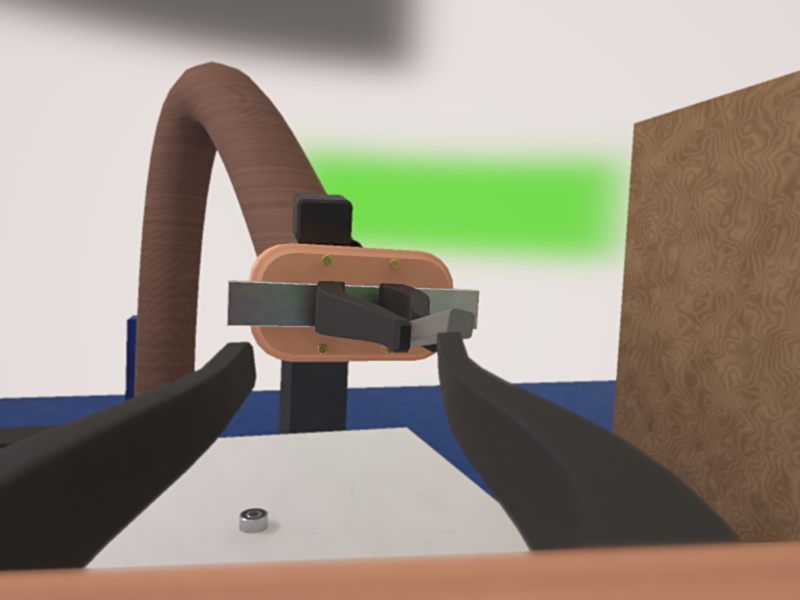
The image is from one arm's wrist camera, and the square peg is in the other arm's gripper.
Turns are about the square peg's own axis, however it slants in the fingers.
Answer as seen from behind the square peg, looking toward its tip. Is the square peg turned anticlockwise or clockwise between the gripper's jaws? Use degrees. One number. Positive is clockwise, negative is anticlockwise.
-12.0

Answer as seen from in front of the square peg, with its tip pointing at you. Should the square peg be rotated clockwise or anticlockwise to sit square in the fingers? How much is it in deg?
12.0 deg anticlockwise

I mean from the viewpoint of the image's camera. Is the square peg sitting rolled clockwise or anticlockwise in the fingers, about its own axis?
clockwise
